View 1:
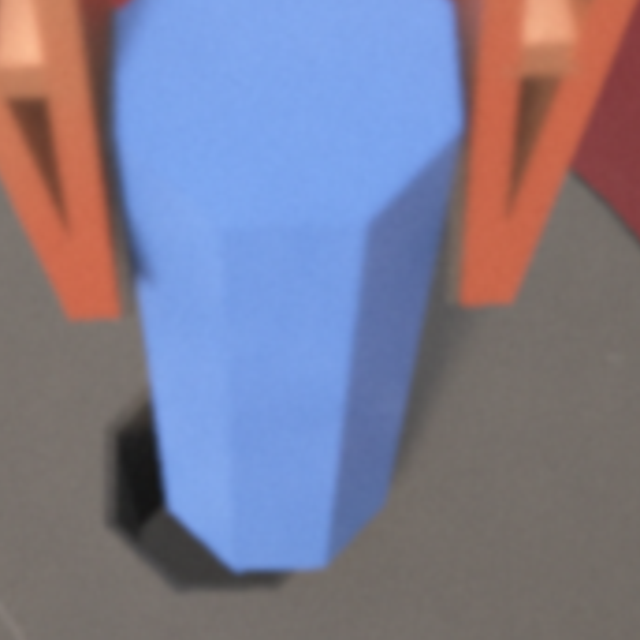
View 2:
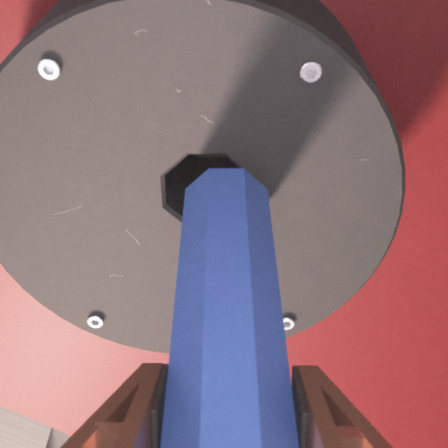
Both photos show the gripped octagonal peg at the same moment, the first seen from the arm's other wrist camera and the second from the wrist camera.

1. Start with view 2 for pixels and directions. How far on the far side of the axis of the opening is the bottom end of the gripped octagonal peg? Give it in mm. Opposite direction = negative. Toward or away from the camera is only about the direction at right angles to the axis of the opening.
0.3

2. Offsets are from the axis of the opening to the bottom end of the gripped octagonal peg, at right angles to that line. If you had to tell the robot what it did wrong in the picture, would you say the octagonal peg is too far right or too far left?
I'd say it's too far right.

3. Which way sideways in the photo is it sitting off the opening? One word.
right

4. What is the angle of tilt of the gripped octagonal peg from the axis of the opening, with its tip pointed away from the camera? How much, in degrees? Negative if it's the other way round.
0

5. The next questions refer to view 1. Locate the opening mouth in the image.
(223, 471)

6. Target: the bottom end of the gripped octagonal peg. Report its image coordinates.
(275, 463)

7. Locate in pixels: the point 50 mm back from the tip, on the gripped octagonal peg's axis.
(281, 253)

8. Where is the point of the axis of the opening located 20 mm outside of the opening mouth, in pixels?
(216, 404)

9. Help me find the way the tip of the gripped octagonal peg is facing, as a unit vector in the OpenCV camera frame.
[0.03, 0.41, 0.91]

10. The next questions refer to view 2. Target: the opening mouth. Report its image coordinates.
(206, 192)

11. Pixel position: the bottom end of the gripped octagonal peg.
(226, 202)

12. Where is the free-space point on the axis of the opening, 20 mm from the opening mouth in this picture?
(203, 242)

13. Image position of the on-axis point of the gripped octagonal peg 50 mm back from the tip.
(228, 362)

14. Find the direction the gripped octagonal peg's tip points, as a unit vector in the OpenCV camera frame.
[-0.01, -0.57, 0.82]

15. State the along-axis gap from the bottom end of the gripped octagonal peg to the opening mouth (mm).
3.7 mm

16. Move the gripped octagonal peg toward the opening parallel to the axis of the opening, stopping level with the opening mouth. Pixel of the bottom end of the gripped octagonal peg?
(226, 194)

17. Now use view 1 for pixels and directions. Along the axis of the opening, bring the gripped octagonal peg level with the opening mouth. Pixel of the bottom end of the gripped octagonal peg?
(275, 474)

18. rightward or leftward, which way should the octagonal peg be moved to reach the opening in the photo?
leftward

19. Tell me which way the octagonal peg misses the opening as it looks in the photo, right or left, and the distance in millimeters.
Right, 5.0 millimeters

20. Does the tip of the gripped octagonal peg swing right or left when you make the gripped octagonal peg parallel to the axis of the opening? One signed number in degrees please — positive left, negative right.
-1

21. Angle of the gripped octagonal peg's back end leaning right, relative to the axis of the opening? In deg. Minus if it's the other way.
1
